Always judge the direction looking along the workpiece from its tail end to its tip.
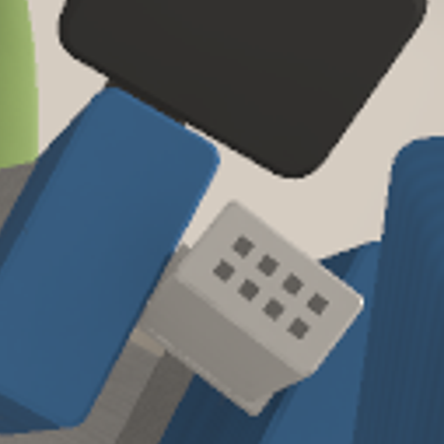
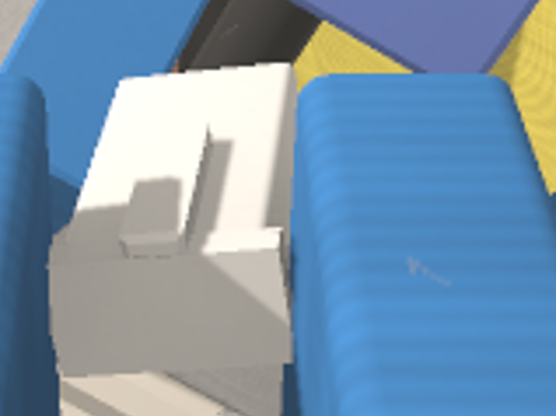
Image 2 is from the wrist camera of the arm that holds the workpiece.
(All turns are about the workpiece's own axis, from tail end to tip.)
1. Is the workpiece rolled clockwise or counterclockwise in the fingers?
counterclockwise
